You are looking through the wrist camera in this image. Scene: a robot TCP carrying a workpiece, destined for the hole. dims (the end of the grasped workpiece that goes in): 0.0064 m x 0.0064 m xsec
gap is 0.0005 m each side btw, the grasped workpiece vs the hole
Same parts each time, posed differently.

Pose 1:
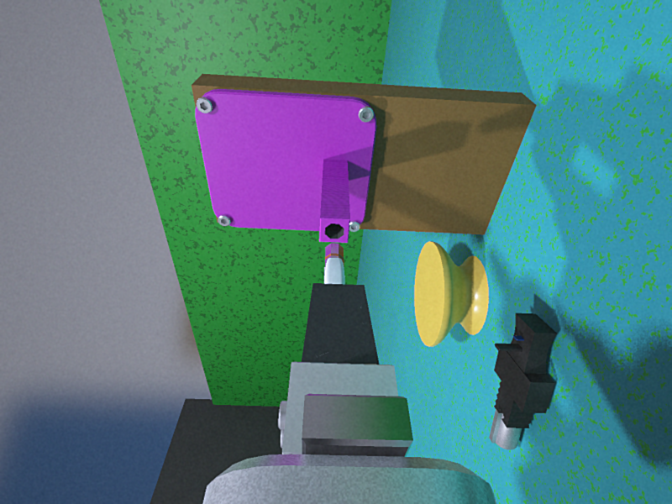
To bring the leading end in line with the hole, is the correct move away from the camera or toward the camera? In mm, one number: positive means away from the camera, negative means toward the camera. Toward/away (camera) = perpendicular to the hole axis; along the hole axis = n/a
0.0
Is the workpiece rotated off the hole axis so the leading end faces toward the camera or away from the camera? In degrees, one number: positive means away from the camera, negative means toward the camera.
0.0
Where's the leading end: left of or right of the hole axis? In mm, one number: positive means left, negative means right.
0.0
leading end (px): [334, 249]
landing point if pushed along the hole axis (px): [334, 231]

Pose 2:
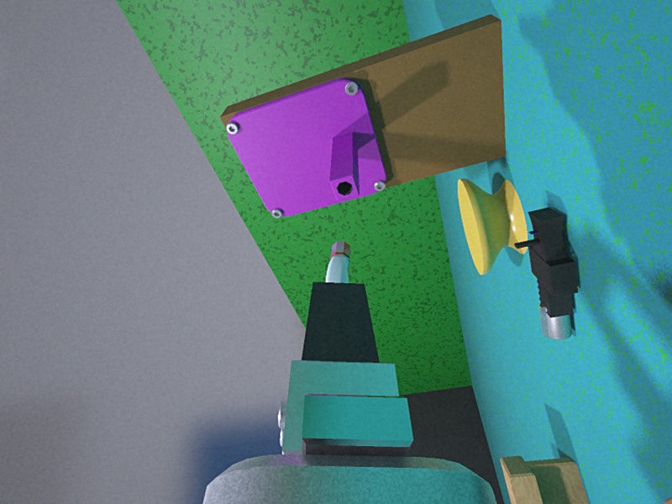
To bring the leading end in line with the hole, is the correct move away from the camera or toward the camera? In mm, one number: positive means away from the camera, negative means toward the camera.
+5.7
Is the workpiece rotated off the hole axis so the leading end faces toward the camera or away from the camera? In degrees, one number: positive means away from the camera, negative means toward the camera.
-0.9
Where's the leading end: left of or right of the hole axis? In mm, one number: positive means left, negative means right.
+0.9
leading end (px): [341, 248]
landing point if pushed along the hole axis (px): [343, 177]

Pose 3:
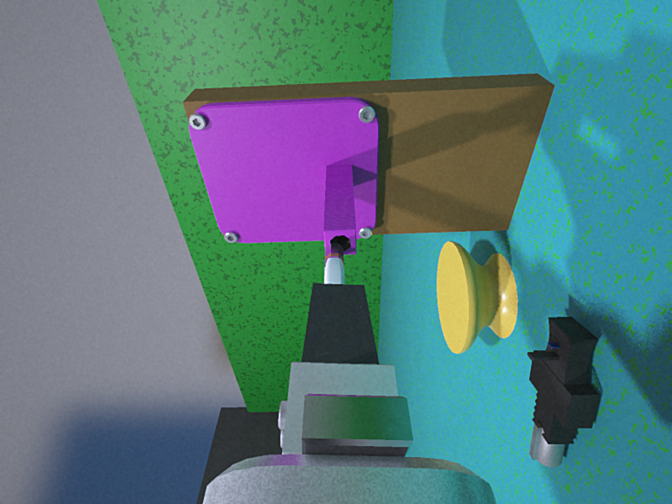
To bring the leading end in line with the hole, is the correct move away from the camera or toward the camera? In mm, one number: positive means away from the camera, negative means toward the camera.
-2.8
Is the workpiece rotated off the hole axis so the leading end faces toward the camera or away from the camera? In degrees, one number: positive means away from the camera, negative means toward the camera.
0.0
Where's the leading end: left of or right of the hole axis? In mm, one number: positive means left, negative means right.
+2.2
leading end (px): [334, 249]
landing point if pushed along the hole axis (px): [334, 249]
